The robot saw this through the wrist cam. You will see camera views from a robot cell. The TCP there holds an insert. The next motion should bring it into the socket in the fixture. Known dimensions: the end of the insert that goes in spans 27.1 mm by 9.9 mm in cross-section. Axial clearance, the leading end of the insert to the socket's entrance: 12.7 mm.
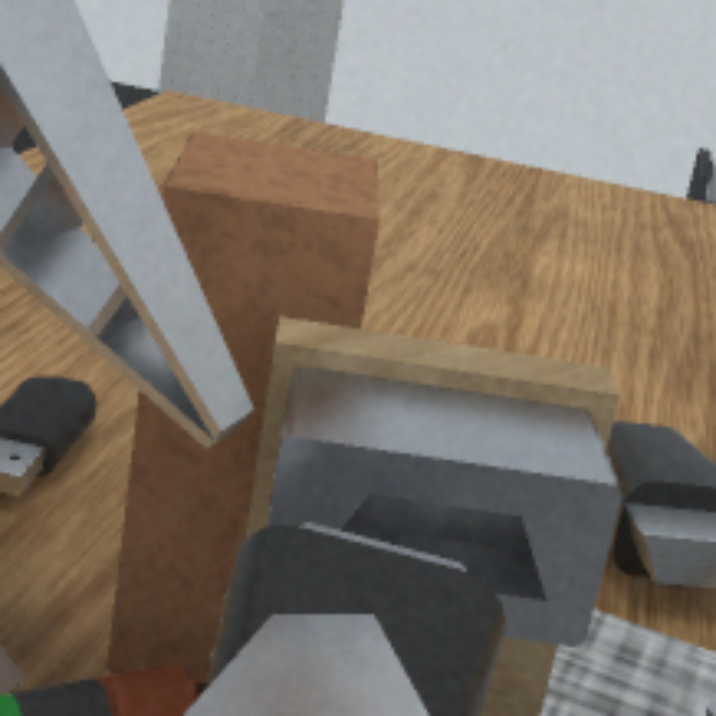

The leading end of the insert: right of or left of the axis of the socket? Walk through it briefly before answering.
Tip at [374, 581], socket at [437, 544]
Gap along the axis ≈ 12.7 mm
Pushed straight in, it lands at [374, 521]
Its miss has a component of 62.2 px left
Scale that way ≈ 8.76 px/mm
Offset = 62.2 / 8.76 = 7.1 mm
Answer: left
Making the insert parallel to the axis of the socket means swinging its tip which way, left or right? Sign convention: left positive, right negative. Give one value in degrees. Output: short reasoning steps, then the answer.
Tip at [374, 581]
10 mm back along its center line: [359, 632]
If it were straight, that would be at [374, 635]
The difference has a component of 15.0 px left
At about 10.21 px/mm, that's 15.0 / 10.21 = 1.5 mm
Its tail end leans asin(1.5 / 10) = 9° that way, so its tip points right
Answer: 9
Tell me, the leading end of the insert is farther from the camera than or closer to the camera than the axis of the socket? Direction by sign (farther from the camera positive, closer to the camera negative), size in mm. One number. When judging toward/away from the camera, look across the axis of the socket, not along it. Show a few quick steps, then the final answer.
Tip at [374, 581], socket at [437, 544]
Gap along the axis ≈ 12.7 mm
Pushed straight in, it lands at [374, 521]
Its miss has a component of 26.1 px closer to the camera
Scale that way ≈ 7.74 px/mm
Offset = 26.1 / 7.74 = 3.4 mm
Answer: -3.4
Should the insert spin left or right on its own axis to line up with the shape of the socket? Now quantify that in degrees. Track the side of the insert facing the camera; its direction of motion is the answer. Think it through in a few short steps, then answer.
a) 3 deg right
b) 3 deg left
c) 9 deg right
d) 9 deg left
Across its tip, its midline runs from [262, 551] to [487, 611]
Matched to the socket, that would run from [261, 555] to [488, 607]
So it's rolled about 3° right
Answer: b
